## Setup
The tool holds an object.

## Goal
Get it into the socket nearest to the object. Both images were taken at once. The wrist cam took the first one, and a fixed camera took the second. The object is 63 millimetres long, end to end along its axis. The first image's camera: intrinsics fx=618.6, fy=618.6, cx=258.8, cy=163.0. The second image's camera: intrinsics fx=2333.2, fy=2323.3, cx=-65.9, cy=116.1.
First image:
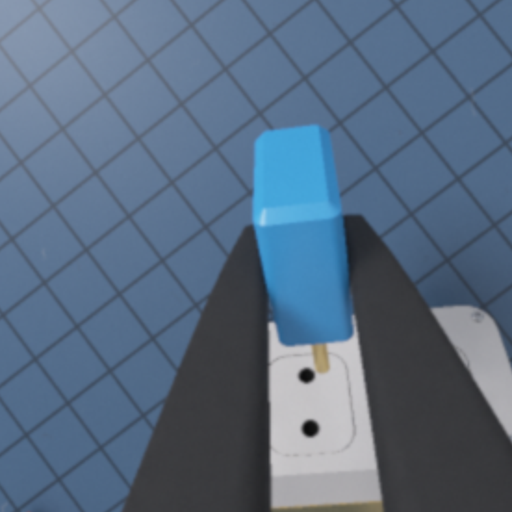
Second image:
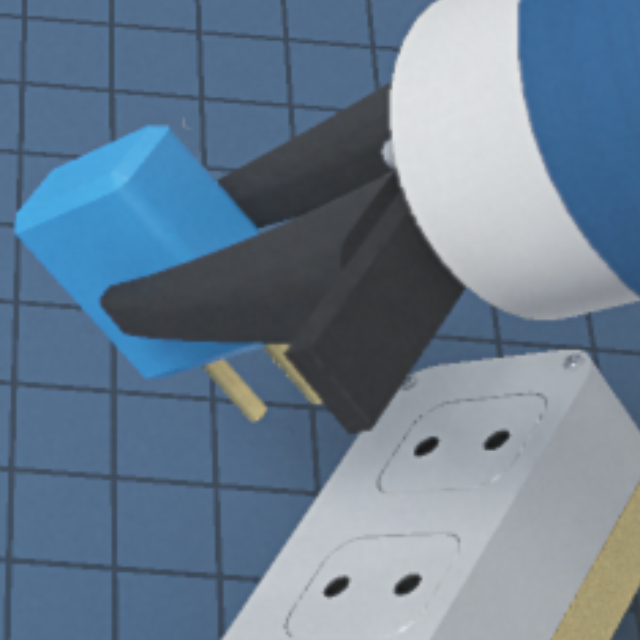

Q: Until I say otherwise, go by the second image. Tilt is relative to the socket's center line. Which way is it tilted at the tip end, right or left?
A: right
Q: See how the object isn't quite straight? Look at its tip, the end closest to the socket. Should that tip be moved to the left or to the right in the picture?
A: Left
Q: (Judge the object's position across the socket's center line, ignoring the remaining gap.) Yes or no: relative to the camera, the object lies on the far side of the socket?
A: Yes
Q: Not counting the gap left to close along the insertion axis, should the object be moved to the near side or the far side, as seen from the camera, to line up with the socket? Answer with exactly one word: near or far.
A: near
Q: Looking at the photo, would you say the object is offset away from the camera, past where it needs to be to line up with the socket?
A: Yes
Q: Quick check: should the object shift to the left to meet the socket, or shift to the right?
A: It should shift to the left.
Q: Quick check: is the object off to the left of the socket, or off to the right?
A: It's off to the right.
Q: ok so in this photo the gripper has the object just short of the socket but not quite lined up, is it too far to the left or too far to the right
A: too far to the right
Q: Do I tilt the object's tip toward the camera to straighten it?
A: No.
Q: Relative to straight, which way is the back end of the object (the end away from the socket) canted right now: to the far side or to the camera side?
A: Far side
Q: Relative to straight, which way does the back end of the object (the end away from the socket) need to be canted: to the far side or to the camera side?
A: Camera side
